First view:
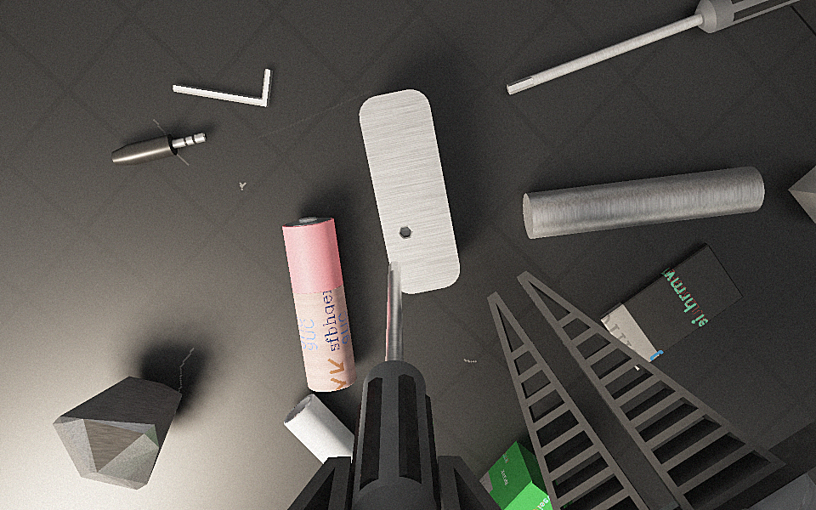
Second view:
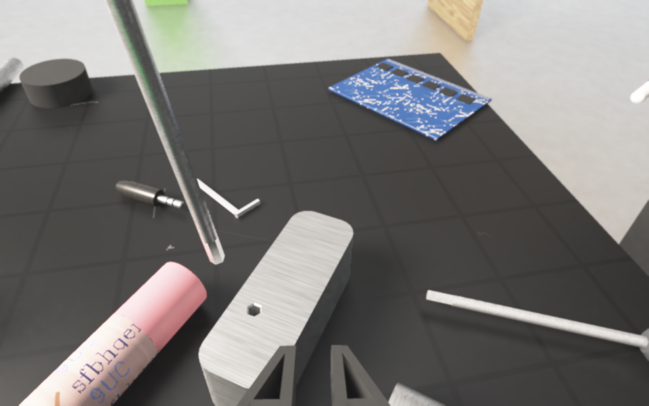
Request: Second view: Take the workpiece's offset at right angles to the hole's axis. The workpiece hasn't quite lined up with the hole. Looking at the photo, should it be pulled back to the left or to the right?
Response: It should be pulled back to the right.

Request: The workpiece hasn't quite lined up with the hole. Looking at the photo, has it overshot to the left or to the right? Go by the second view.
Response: It has overshot to the left.

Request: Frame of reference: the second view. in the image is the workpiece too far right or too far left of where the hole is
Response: too far left

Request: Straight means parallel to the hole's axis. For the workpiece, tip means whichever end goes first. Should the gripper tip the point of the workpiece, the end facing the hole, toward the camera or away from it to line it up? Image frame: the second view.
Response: Toward the camera

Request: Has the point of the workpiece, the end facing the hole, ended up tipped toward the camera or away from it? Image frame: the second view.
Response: Away from it

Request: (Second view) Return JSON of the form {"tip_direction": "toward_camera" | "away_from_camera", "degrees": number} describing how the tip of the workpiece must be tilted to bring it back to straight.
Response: {"tip_direction": "toward_camera", "degrees": 4}

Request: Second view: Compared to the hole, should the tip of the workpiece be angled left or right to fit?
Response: Left.

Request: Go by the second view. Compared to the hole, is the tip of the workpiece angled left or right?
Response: Right.

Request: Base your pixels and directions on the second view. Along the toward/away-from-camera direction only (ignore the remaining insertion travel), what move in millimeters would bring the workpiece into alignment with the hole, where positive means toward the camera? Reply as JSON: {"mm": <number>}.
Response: {"mm": -1.1}

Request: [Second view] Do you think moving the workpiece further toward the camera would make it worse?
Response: Yes

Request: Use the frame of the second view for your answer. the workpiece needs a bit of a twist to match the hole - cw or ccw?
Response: ccw

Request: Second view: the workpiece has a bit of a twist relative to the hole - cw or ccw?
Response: cw

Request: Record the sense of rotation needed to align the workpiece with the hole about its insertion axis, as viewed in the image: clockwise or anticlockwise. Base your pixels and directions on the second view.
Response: anticlockwise
